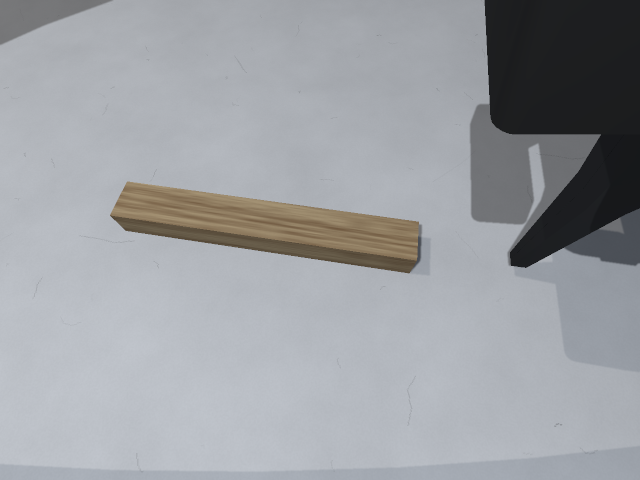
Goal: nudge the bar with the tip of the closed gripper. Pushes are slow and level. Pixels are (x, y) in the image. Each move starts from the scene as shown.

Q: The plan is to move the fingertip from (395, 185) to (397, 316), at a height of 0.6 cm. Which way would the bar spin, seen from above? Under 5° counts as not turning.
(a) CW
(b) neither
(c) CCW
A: a

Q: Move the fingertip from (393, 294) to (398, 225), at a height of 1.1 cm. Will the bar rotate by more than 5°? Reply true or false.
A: true

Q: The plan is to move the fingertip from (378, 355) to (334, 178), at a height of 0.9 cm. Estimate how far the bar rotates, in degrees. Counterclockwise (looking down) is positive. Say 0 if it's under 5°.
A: 34

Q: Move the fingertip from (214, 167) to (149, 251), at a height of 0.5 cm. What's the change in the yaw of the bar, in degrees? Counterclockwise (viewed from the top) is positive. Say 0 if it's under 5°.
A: 23

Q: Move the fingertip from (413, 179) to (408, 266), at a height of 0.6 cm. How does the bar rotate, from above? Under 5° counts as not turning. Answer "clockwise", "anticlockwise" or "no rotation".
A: clockwise

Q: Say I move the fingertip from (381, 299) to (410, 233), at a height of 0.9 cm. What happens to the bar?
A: It slides, and turns counterclockwise by about 15° (seen from above).

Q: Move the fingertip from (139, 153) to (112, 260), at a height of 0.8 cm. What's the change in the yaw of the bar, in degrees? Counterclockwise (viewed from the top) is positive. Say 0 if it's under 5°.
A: 25

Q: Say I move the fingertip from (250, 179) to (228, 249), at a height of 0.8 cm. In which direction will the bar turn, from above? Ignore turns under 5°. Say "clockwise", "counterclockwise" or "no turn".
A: counterclockwise

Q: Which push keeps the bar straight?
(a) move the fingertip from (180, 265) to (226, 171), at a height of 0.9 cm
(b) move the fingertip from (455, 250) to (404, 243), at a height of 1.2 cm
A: (b)
